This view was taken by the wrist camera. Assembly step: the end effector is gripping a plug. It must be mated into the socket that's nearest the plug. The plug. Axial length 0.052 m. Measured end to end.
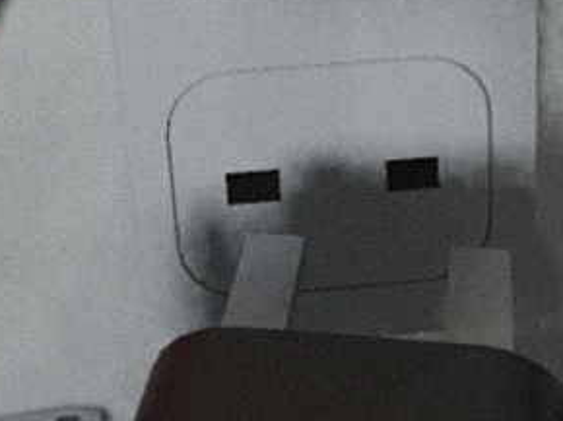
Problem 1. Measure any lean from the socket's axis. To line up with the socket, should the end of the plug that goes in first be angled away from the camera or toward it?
away

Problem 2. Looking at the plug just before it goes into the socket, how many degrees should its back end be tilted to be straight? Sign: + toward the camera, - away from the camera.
+6.5°

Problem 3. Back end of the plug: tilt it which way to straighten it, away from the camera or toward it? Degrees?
Toward the camera, 6.5°

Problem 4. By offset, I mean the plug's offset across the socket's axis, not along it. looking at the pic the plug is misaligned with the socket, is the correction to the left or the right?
to the left

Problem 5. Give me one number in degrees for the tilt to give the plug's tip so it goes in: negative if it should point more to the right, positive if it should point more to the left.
+12.7°

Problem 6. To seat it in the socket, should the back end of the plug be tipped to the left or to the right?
right

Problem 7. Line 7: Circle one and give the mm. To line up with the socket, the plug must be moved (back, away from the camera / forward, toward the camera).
Back, away from the camera, 9 mm
